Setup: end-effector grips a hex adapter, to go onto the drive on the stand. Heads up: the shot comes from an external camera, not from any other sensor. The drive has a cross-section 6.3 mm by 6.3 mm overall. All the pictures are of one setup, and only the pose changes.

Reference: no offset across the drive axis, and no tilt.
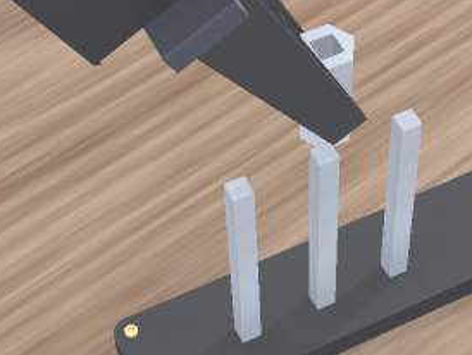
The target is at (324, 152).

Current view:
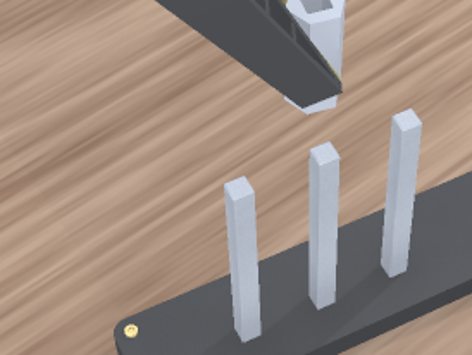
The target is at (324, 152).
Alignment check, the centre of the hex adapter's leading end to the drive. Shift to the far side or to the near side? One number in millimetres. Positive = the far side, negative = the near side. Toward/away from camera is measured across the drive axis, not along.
2
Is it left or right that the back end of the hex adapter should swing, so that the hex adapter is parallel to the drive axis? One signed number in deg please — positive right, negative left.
-1
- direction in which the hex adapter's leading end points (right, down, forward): [-0.07, 0.58, 0.81]

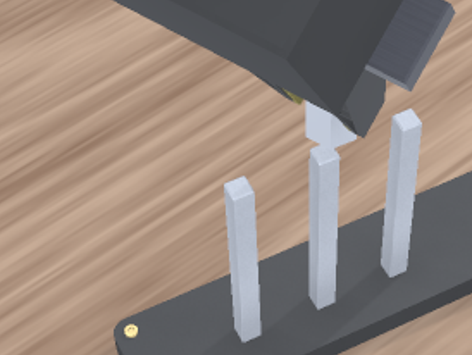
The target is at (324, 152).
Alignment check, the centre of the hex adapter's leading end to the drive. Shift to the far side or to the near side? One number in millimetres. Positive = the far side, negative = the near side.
-1
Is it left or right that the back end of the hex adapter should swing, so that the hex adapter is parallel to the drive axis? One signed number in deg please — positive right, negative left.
0
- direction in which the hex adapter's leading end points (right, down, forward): [-0.05, 0.55, 0.83]

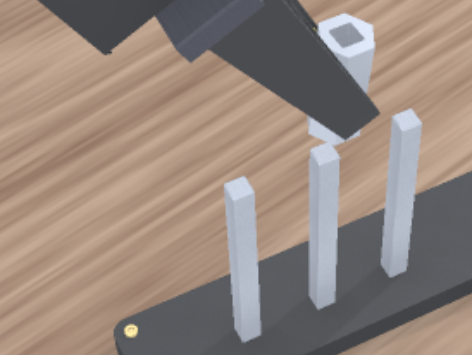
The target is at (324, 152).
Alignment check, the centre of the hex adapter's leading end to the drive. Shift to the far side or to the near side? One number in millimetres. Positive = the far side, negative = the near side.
4
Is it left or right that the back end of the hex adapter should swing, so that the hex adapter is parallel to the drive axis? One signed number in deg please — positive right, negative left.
-5
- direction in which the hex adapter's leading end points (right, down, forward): [-0.13, 0.60, 0.79]

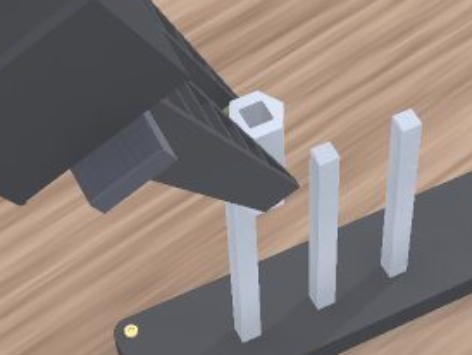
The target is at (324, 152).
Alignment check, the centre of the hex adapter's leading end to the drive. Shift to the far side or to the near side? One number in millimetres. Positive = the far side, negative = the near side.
15
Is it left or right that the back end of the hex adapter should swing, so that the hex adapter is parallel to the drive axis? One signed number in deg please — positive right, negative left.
0
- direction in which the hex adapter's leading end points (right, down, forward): [-0.05, 0.55, 0.83]

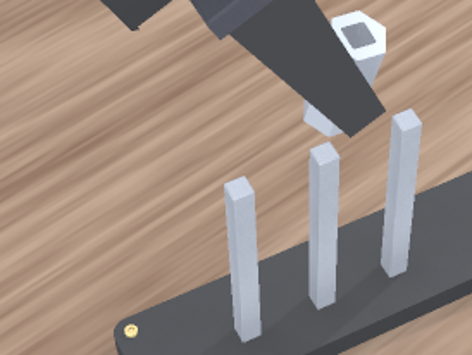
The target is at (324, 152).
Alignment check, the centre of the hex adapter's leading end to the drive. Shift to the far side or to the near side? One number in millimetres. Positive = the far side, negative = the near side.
5
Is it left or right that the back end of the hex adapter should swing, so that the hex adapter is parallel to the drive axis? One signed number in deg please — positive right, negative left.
-12
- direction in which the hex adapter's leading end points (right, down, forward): [-0.25, 0.49, 0.83]

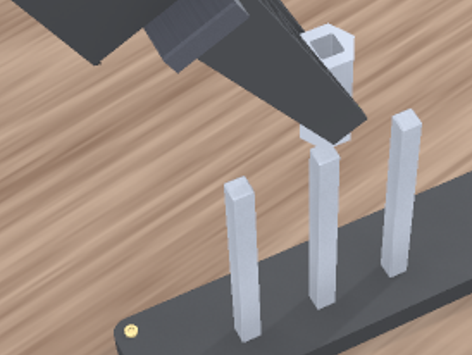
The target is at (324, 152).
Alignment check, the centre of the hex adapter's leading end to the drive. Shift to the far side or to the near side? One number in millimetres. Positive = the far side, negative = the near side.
0
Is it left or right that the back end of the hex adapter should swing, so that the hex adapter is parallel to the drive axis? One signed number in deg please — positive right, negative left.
0
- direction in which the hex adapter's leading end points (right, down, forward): [-0.05, 0.55, 0.83]

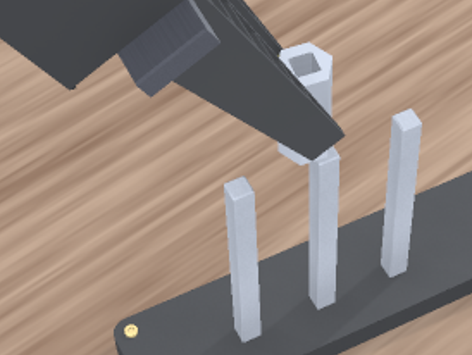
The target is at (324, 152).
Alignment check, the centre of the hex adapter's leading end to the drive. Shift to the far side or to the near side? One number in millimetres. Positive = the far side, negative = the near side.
-1
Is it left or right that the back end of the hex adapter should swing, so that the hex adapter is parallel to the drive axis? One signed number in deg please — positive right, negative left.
0
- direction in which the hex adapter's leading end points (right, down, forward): [-0.05, 0.55, 0.83]
